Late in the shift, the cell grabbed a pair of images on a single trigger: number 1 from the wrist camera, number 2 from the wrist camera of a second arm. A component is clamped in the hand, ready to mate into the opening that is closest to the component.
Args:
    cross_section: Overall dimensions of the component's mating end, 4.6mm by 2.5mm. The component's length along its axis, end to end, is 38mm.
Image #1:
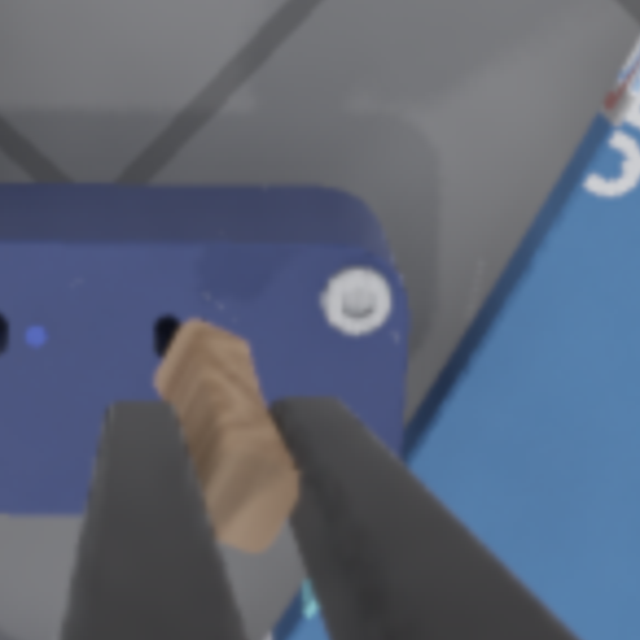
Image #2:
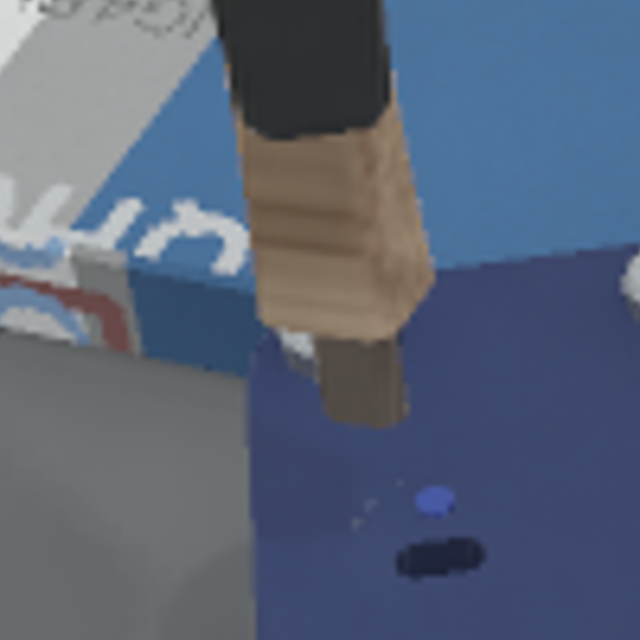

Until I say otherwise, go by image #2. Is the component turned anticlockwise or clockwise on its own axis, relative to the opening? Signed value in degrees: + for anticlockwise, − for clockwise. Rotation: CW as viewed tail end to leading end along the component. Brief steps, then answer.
Across its leading end, its midline runs from [326, 406] to [406, 417]
Matched to the opening, that would run from [322, 417] to [410, 406]
So it's rolled about 25° clockwise
=> -25
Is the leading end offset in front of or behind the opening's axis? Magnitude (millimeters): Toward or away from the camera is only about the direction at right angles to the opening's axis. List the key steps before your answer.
Image #2: leading end at [366, 412], opening at [440, 557]
Image #1: leading end at [193, 340], opening at [167, 337]
Let g be the gap along the axis, d the offset away from image #2's camera, and s the offset to the right in image #2
s ≈ -2.4 mm
In image #2 it looks 8.0 mm out along the axis: 0.75 g + 0.66 d = 8.0
In image #1 it looks 2.5 mm across the axis (right is positive): 1.0 d + 0.05 s = 2.5
Solving: g = 8.4 mm, d = 2.6 mm
=> 2.6 mm behind
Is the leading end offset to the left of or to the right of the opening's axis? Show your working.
Leading end at [366, 412], opening at [440, 557]
Gap along the axis ≈ 8.3 mm
Pushed straight in, it lands at [388, 533]
Its miss has a component of 46.7 px to the left
Scale that way ≈ 19.16 px/mm
Offset = 46.7 / 19.16 = 2.4 mm
=> left
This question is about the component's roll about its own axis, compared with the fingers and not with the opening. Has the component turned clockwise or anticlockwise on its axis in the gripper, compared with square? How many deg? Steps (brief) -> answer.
Across its leading end, its midline runs from [326, 406] to [406, 417]
Square in the fingers, that would run from [322, 417] to [410, 406]
So it's rolled about 25° clockwise
=> 25° clockwise
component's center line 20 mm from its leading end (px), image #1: [219, 417]
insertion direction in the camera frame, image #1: [0.10, -0.15, 0.98]
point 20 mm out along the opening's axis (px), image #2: [388, 256]
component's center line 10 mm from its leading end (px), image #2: [338, 247]
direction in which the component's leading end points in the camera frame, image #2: [0.12, 0.74, 0.66]
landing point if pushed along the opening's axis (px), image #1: [192, 312]
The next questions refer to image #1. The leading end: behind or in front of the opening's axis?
in front
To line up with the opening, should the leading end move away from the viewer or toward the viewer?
away
